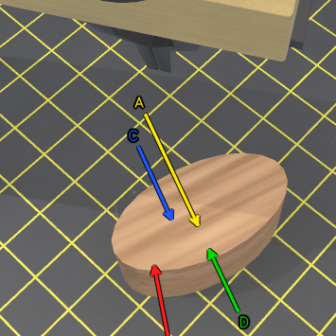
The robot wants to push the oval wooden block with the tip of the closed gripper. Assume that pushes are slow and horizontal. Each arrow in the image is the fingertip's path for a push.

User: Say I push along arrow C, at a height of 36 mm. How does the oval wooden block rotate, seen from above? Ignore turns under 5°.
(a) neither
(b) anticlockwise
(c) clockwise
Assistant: b
